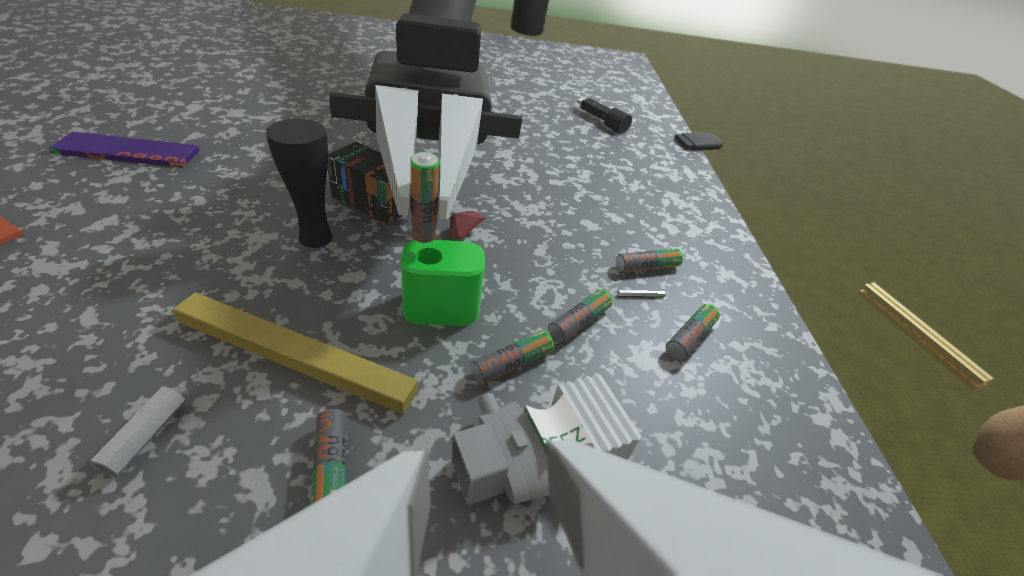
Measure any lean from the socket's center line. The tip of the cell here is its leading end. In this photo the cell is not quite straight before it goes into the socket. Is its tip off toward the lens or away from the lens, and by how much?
Away from the lens, 2°

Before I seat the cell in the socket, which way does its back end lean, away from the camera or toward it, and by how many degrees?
Toward the camera, by 2 degrees.

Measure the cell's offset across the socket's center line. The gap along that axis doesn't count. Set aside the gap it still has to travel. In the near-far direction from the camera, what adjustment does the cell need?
Move it nearer the camera.

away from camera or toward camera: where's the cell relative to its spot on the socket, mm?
away from camera, 6 mm

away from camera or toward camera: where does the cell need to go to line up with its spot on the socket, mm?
toward camera, 6 mm

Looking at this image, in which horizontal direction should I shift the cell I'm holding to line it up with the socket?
To the right.

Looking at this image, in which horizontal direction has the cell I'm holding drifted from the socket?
To the left.
